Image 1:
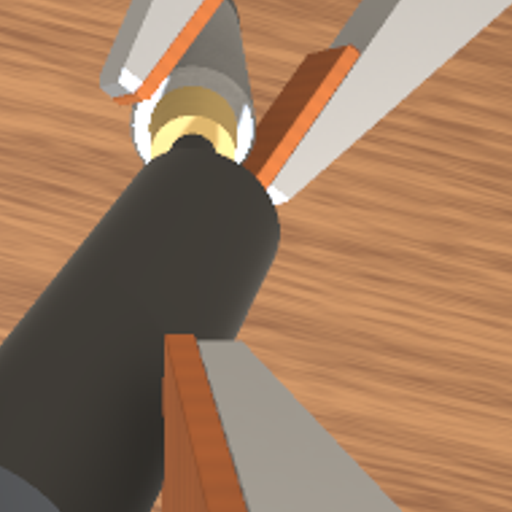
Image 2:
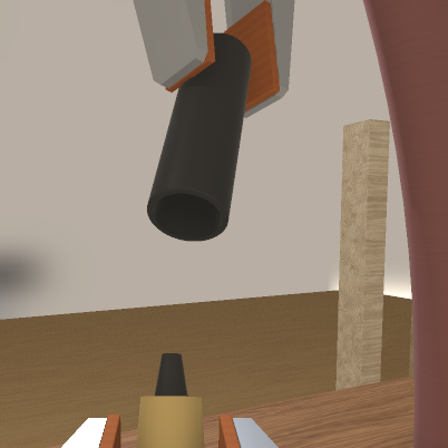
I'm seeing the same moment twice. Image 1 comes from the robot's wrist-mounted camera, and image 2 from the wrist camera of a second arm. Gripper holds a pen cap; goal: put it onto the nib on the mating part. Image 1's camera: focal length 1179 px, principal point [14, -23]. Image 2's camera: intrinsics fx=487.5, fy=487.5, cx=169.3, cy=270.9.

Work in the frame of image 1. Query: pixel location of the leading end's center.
[202, 219]
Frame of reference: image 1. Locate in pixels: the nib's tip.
[193, 177]
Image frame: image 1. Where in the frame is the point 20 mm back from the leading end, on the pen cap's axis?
[135, 325]
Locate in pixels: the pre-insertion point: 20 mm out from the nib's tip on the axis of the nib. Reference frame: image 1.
[193, 244]
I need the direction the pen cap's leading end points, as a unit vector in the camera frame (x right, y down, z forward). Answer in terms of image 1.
[0.43, -0.28, 0.86]
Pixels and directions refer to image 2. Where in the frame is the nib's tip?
[171, 354]
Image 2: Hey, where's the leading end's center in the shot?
[187, 217]
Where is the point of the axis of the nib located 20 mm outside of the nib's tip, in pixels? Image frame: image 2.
[173, 251]
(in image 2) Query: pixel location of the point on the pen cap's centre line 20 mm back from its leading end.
[202, 144]
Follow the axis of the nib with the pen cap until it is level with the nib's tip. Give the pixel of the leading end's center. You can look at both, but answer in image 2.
[186, 351]
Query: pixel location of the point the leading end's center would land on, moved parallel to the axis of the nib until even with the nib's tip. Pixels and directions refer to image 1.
[200, 137]
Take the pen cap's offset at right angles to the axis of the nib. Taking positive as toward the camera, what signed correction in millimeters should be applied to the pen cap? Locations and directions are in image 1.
-5 mm
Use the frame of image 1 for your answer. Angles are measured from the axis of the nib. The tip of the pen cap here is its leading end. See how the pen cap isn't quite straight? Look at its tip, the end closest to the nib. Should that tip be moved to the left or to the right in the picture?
Left
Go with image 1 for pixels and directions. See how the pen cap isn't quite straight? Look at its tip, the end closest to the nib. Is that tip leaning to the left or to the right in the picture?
Right
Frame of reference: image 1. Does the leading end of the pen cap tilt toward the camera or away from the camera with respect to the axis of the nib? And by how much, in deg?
5.7° toward
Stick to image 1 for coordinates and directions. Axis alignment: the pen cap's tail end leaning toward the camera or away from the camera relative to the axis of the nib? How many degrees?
5.7° away
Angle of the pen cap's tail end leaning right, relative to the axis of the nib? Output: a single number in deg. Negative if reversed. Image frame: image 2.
9.2
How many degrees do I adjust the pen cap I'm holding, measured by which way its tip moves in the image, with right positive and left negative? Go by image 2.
9.2°
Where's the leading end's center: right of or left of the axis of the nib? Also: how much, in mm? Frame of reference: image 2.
3 mm right
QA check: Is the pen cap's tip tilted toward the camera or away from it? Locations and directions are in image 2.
The tip is tilted 15.7° toward the camera.
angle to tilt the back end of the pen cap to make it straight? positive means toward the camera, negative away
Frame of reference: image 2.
+15.7°
